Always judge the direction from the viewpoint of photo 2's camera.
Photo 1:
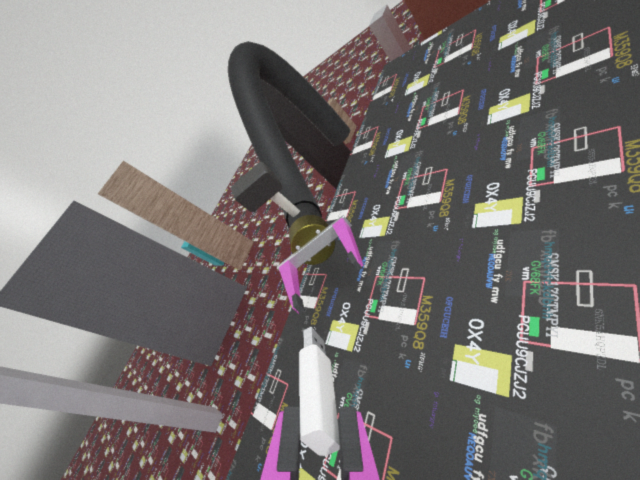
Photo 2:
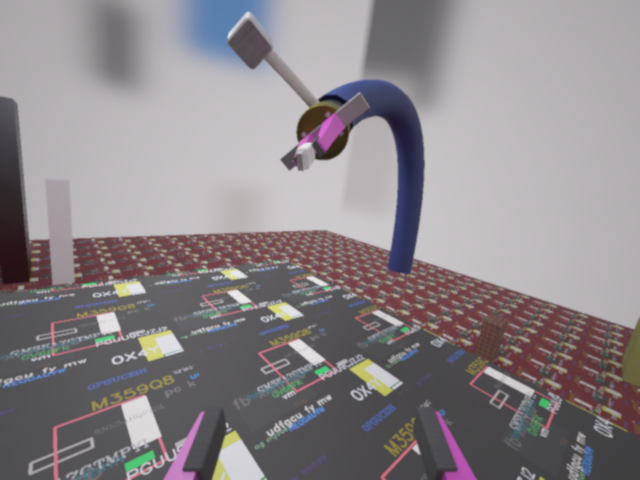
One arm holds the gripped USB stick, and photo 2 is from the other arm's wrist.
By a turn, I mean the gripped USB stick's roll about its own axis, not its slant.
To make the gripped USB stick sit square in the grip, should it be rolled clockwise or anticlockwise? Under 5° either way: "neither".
anticlockwise
